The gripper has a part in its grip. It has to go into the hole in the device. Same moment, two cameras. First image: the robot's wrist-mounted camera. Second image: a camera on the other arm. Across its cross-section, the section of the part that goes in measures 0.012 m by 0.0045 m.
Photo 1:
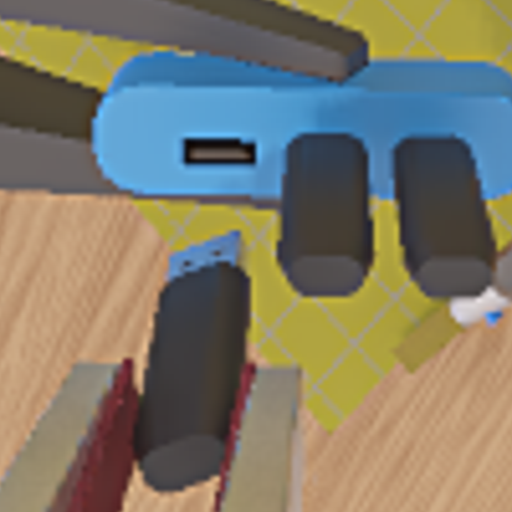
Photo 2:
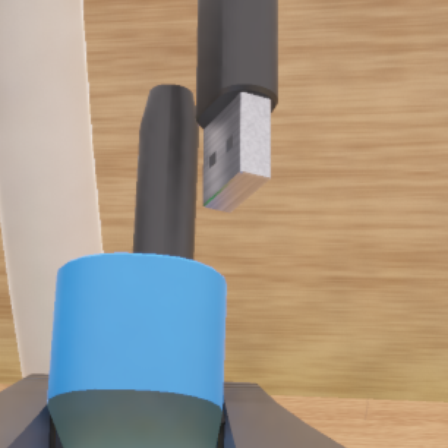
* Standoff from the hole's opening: 17.0 mm
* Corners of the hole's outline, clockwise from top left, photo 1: x=181, y=138, x=256, y=139, x=256, y=166, x=182, y=165
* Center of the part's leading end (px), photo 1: x=209, y=252
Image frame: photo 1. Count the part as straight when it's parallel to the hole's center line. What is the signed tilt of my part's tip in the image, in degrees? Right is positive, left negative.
-1.6°
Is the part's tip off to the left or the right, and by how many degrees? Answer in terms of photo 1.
The left, 1.6°
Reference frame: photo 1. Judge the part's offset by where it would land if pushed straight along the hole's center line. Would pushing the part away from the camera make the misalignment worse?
Yes
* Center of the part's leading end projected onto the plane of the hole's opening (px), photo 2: x=231, y=315
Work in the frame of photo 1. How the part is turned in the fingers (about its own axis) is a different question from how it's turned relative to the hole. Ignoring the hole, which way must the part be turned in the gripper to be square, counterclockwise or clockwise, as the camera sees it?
It must be turned clockwise in the gripper.
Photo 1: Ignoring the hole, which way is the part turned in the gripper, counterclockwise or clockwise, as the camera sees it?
It's turned counterclockwise in the gripper.
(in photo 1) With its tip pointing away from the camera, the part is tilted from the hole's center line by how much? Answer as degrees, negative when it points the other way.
+1.5
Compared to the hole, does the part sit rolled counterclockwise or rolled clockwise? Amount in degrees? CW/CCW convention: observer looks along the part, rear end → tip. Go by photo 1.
23.2° counterclockwise
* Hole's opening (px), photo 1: x=219, y=152
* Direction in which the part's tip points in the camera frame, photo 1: [-0.10, -0.29, 0.95]
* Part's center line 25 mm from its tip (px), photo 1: x=199, y=339
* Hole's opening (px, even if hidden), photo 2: x=158, y=311
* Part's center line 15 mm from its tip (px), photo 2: x=236, y=94
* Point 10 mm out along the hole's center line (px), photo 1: x=214, y=179
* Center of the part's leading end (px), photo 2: x=235, y=194
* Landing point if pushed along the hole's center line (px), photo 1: x=218, y=202
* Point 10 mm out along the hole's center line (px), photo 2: x=161, y=239
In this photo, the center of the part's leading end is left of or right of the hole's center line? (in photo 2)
Right
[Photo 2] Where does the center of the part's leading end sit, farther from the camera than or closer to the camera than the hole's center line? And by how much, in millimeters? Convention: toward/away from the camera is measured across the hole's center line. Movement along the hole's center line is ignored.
0.1 mm farther
